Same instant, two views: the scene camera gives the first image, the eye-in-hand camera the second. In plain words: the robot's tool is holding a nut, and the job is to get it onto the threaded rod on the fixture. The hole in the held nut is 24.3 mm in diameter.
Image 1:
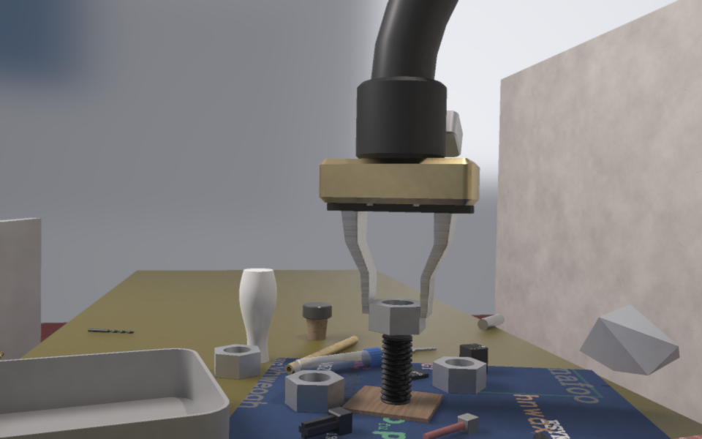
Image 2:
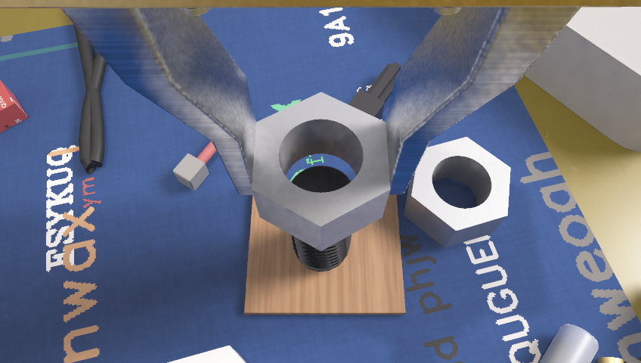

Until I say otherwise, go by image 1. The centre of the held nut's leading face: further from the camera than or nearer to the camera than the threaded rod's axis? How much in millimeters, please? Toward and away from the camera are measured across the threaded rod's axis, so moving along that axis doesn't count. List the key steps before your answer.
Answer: Image 1: bottom at (397, 329), threaded rod at (397, 335)
Image 2: bottom at (321, 186), threaded rod at (321, 195)
Let g be the gap along the axis, d the offset away from image 1's camera, and s the offset to the right in image 1
s ≈ -0.2 mm
In image 1 it looks 4.4 mm out along the axis: 0.98 g + 0.21 d = 4.4
In image 2 it looks 2.9 mm out along the axis: 0.43 g - 0.88 d - 0.22 s = 2.9
Solving: g = 4.7 mm, d = -1.0 mm
=> Nearer, 1.0 mm
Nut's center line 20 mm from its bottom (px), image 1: (397, 303)
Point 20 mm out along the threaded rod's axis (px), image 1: (397, 309)
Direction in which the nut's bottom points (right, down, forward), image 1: [-0.02, 1.00, 0.03]
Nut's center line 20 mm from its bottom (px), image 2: (320, 155)
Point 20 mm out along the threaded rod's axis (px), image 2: (321, 166)
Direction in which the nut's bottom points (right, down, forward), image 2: [0.00, 0.45, 0.89]
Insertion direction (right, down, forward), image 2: [0.00, 0.45, 0.89]
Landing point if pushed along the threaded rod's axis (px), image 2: (321, 192)
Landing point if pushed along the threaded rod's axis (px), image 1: (397, 335)
